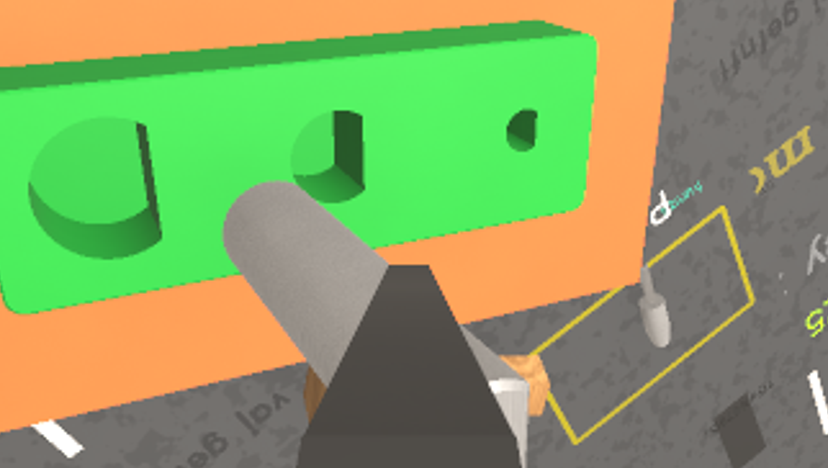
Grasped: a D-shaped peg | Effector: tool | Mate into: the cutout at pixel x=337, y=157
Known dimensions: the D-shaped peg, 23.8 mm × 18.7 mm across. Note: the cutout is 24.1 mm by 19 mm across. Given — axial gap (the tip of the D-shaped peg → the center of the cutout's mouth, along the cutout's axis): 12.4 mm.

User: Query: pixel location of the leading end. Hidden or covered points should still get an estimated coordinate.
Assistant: [271, 228]

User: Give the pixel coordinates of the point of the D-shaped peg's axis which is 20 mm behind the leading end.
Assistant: [300, 259]

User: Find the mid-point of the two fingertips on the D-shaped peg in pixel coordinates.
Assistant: [409, 361]

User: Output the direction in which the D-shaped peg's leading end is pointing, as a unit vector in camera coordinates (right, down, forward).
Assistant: [-0.44, -0.36, 0.82]

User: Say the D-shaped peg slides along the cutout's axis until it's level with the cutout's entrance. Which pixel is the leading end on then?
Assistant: [257, 210]

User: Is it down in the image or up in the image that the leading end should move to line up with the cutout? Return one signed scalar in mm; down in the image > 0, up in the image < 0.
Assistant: -10.6

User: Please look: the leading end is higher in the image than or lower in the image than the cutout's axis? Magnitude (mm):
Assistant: 10.6 mm lower

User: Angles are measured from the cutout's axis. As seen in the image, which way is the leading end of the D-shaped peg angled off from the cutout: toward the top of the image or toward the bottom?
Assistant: bottom

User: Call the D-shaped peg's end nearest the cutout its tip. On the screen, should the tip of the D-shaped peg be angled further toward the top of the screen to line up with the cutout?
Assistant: Yes

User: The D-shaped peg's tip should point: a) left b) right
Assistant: b

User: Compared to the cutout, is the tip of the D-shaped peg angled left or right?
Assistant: Left.
